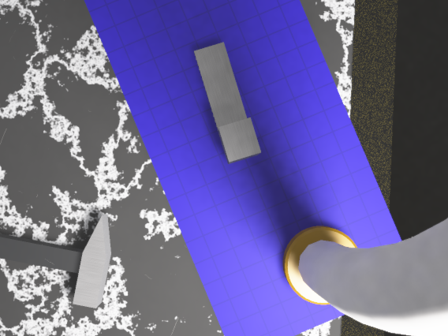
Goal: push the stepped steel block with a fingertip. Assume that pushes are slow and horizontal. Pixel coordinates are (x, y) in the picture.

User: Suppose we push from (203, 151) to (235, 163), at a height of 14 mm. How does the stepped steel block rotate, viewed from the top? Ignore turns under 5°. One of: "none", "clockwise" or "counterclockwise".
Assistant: counterclockwise

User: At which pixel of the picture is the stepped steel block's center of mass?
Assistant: (231, 120)

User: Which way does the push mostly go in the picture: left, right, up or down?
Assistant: right
